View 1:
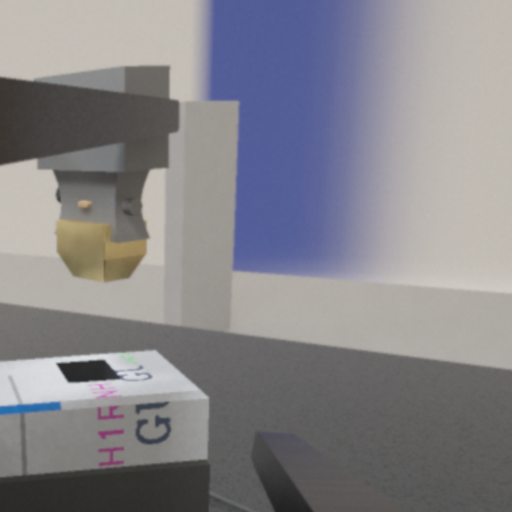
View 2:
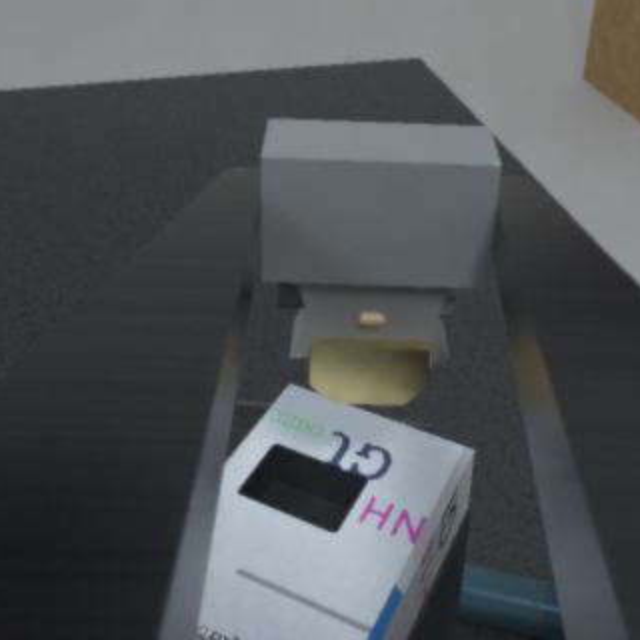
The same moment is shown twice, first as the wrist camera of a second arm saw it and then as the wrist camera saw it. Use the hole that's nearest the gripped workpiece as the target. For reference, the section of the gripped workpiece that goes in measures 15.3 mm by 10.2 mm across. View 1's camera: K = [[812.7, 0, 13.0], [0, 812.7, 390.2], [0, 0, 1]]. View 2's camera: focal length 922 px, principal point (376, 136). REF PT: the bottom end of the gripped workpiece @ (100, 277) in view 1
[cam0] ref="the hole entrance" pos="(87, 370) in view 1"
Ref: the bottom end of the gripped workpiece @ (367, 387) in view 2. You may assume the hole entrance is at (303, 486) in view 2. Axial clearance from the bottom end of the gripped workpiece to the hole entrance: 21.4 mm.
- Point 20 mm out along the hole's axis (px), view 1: (85, 277)
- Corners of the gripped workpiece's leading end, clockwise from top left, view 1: (72, 276), (98, 272), (129, 278), (103, 282)
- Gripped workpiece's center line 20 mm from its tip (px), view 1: (99, 170)
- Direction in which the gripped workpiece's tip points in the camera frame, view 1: [0.05, 0.95, 0.31]
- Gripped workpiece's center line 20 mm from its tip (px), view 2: (373, 264)
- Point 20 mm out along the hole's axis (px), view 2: (304, 380)
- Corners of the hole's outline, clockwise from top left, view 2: (274, 442), (370, 479), (336, 535), (235, 492)
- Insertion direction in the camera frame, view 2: [-0.04, 0.90, 0.44]
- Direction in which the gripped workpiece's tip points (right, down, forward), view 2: [-0.05, 0.89, 0.45]
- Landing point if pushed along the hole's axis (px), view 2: (361, 501)
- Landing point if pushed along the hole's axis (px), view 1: (102, 382)
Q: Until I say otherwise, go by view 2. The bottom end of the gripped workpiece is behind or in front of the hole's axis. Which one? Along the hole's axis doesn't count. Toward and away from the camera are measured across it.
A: In front
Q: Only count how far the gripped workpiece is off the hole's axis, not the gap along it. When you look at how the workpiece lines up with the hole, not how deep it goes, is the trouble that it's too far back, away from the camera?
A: No
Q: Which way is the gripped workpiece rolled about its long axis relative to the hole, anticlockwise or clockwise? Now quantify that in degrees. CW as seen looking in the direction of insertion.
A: 25° anticlockwise
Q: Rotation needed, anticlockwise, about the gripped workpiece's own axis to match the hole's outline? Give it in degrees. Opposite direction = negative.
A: -25
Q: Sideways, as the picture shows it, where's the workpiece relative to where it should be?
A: Too far right
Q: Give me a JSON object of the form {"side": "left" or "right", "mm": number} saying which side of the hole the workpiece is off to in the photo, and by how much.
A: {"side": "right", "mm": 9}
